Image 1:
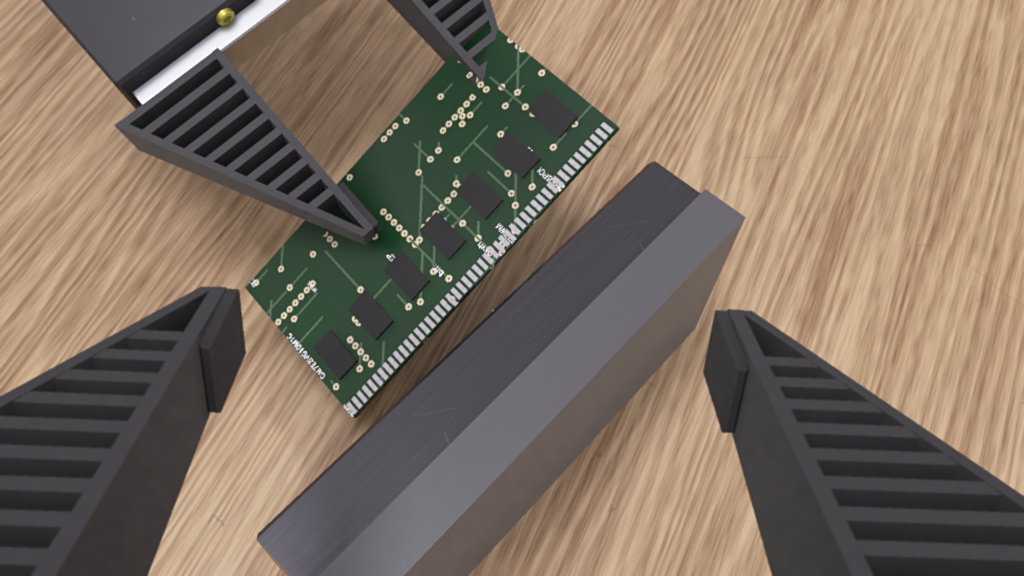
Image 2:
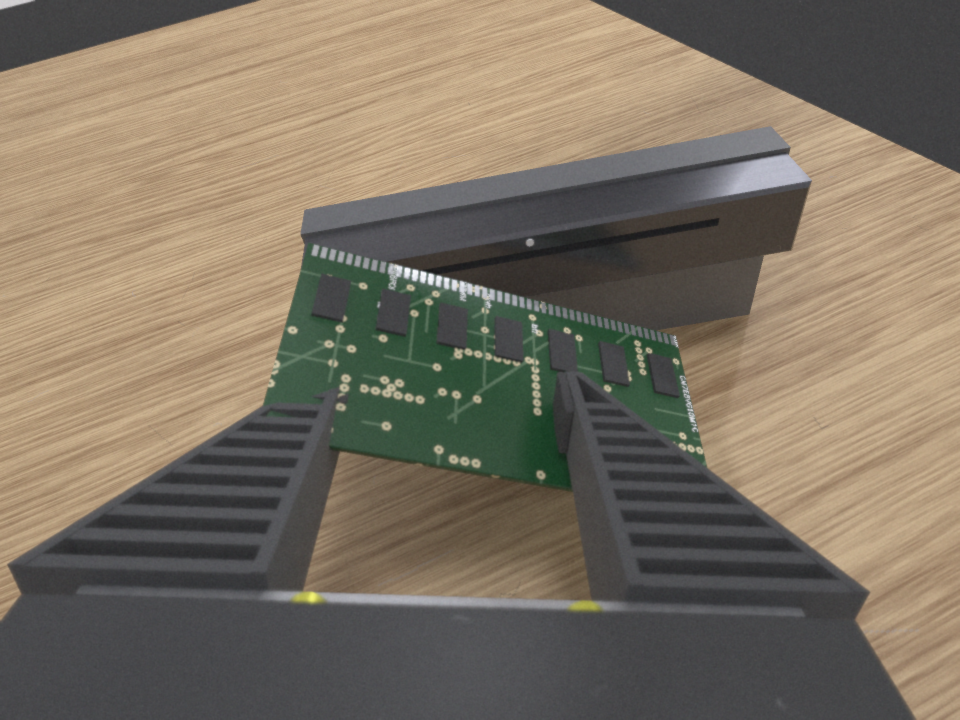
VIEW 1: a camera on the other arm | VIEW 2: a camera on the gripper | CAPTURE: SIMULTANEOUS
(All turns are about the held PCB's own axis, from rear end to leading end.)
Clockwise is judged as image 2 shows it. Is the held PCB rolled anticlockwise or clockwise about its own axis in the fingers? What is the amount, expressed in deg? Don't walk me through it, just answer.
Clockwise, 16°
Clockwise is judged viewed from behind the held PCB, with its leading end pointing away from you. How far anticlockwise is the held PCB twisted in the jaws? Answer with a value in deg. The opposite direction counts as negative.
-16
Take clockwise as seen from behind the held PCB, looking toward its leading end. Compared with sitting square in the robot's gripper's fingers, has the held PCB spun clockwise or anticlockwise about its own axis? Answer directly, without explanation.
Clockwise
